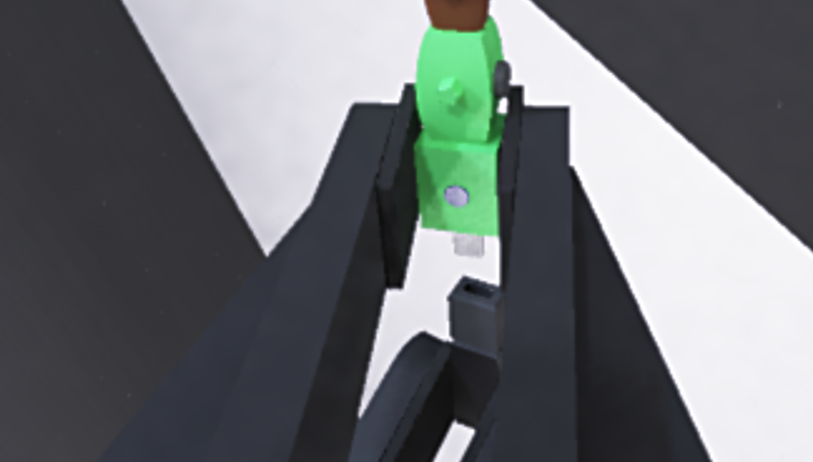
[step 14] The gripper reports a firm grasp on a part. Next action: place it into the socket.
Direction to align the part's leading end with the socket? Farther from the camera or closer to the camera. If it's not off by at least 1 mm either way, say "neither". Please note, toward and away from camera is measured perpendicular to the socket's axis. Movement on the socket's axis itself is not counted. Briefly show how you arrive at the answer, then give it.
Tip at (469, 253), socket at (478, 290)
Gap along the axis ≈ 7.3 mm
Pushed straight in, it lands at (471, 300)
Its miss has a component of 9.7 px closer to the camera
Scale that way ≈ 5.78 px/mm
Offset = 9.7 / 5.78 = 1.7 mm
Final answer: Farther
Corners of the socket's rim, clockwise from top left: (467, 281), (495, 290), (490, 298), (461, 289)
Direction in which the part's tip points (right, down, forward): [0.01, 0.86, 0.51]
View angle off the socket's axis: 47°
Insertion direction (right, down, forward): [0.01, 0.86, 0.51]
